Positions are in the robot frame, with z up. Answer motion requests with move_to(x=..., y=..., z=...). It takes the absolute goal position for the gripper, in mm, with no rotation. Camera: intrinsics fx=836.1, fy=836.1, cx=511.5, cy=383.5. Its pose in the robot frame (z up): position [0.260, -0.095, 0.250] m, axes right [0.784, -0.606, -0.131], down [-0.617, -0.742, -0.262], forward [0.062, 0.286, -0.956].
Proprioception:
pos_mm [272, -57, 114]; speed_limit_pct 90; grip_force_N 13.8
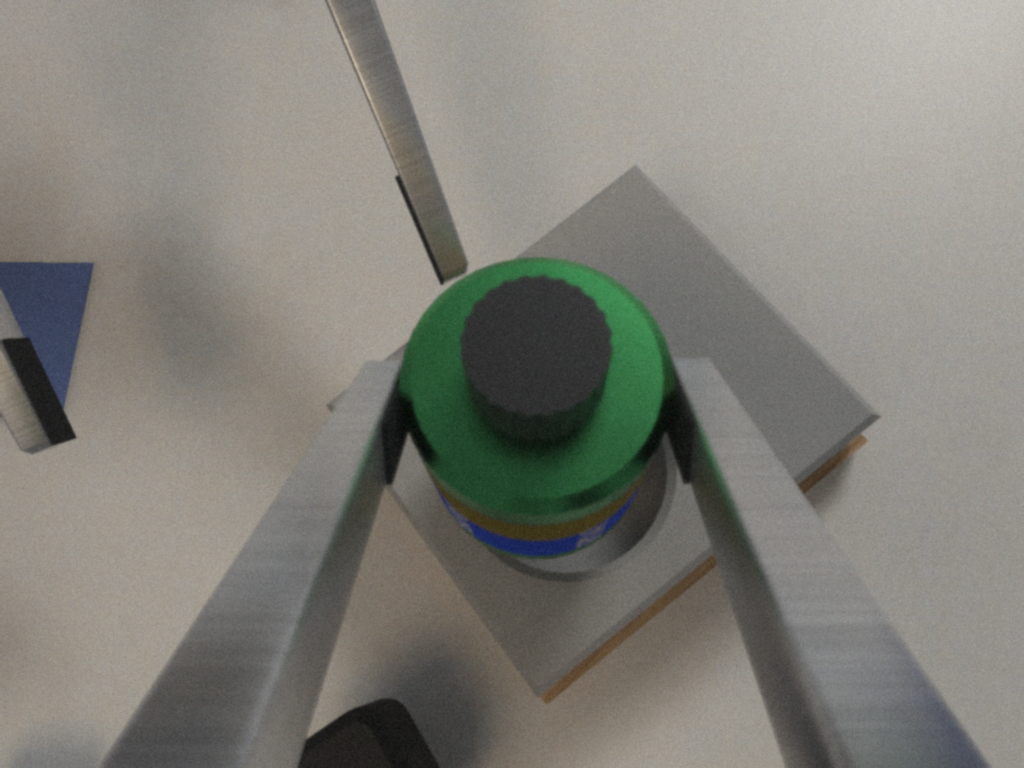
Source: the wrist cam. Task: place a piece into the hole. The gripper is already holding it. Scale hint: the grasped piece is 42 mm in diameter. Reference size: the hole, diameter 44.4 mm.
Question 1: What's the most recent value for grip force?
13.8 N
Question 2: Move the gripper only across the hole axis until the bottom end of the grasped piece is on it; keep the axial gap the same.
move_to(x=276, y=-60, z=114)
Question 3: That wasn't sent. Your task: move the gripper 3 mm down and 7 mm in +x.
move_to(x=279, y=-57, z=111)
